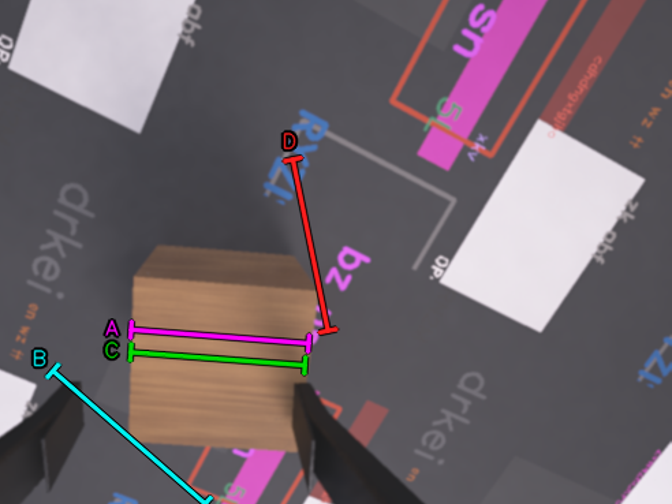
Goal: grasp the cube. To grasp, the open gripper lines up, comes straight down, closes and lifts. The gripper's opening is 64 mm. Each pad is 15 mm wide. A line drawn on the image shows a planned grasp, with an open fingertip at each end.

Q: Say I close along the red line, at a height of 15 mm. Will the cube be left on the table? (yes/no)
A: yes
